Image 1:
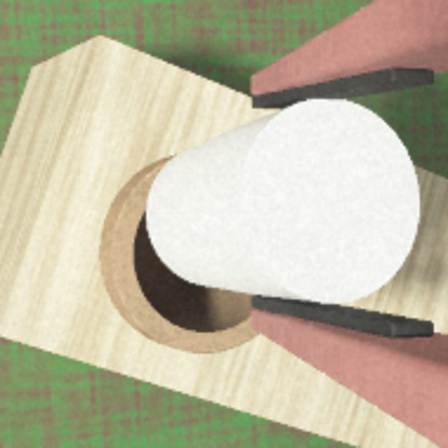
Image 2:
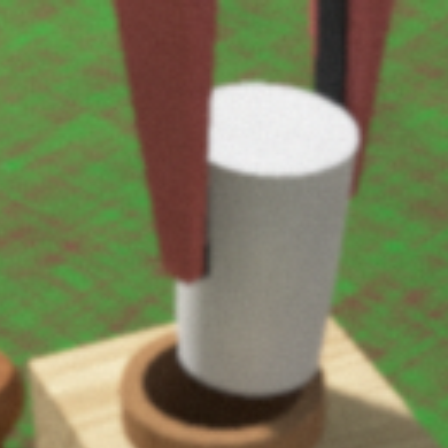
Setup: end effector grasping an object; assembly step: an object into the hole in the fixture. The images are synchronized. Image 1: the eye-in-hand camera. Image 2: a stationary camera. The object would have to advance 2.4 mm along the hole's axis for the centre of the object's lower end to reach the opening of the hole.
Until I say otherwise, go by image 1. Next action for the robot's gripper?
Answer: Tilt the object's tail end 3.8° down in the image, pivoting on its tip. Move the object 6.5 mm down in the image and 0.8 mm away from the camera. Then guide it straight in.
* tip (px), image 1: (212, 215)
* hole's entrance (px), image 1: (208, 252)
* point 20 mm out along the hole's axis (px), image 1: (256, 258)
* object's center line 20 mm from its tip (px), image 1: (264, 208)
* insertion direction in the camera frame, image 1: [-0.35, 0.00, 0.94]
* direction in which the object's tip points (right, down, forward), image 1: [-0.37, 0.06, 0.93]
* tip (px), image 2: (249, 352)
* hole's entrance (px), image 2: (223, 381)
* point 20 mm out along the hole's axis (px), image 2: (222, 278)
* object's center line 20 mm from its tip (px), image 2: (258, 247)
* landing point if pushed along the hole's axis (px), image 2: (249, 364)
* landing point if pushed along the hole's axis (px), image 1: (207, 215)
